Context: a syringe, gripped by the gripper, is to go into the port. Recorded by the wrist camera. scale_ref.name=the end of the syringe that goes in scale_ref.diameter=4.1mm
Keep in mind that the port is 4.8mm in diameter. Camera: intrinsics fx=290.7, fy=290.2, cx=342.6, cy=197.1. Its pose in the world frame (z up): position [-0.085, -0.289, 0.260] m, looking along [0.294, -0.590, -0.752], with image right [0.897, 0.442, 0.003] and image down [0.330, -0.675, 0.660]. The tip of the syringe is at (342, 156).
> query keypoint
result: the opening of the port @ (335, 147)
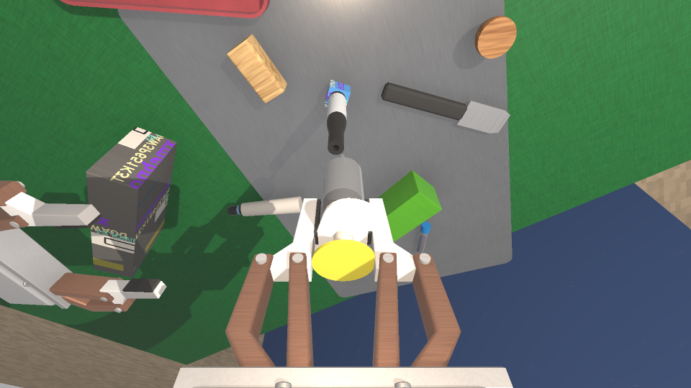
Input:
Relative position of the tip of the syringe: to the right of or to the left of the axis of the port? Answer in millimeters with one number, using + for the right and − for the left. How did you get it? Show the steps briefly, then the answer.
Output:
Tip at (342, 156), port at (335, 147)
Gap along the axis ≈ 6.6 mm
Pushed straight in, it lands at (342, 150)
Its miss has a component of 6.2 px to the right
Scale that way ≈ 1.51 px/mm
Offset = 6.2 / 1.51 = 4.1 mm
Answer: 4.1
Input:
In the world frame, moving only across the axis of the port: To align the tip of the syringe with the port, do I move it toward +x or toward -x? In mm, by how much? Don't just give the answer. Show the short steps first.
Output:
Move to the right ≈ -4.1 mm, along [0.91, 0.42, 0.00]
Move further from the camera ≈ -2.1 mm, along [0.42, -0.91, 0.00]
x: -4.1 × 0.91 + -2.1 × 0.42 = -4.6 mm
Answer: -x, 4.6 mm
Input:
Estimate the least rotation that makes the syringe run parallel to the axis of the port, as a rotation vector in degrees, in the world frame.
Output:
[0, 0, 0]
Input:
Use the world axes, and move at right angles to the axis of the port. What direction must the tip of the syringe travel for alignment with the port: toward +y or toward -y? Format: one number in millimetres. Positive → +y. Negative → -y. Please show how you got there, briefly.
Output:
Move to the right ≈ -4.1 mm, along [0.91, 0.42, 0.00]
Move further from the camera ≈ -2.1 mm, along [0.42, -0.91, 0.00]
y: -4.1 × 0.42 + -2.1 × -0.91 = 0.2 mm
Answer: 0.2
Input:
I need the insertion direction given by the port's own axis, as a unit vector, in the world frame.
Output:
[0.00, 0.00, -1.00]
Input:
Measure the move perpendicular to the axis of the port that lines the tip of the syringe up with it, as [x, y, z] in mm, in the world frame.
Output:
[-4.6, 0.2, 0.0]
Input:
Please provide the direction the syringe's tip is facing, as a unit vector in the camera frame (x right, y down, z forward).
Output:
[-0.01, -0.66, 0.75]
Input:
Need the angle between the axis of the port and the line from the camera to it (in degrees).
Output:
32 degrees
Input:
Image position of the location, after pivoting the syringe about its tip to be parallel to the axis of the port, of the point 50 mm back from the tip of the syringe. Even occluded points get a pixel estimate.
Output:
(342, 209)
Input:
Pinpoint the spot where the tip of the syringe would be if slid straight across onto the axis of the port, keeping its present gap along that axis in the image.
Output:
(335, 153)
